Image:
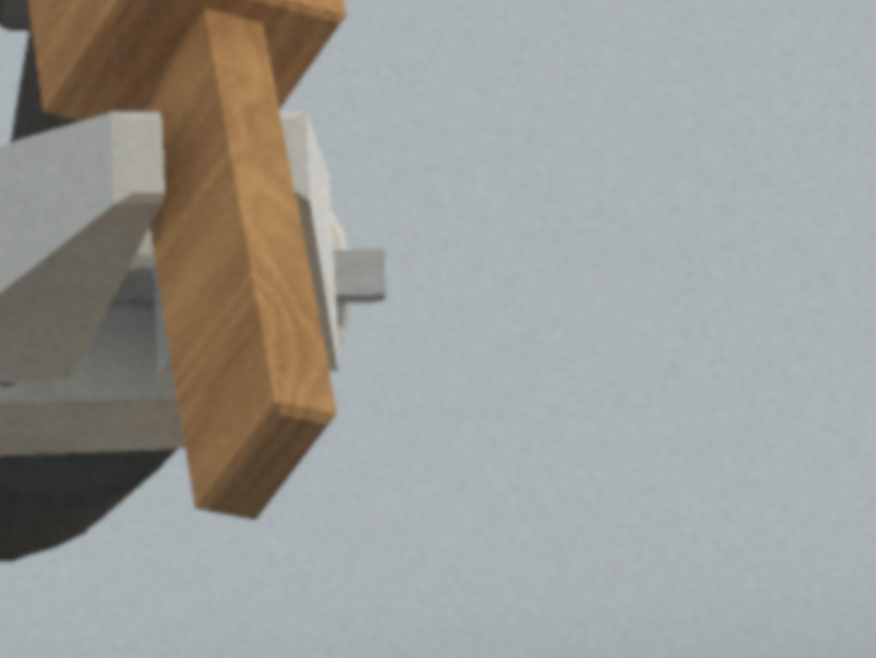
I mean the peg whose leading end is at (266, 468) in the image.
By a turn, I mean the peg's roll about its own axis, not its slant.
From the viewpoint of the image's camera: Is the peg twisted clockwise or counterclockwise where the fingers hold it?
Clockwise

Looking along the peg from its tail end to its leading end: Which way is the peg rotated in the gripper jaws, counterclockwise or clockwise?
Counterclockwise

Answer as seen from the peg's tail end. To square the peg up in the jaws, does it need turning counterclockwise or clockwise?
Clockwise

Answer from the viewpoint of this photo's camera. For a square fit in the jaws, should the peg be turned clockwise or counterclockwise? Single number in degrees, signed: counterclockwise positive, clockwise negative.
19
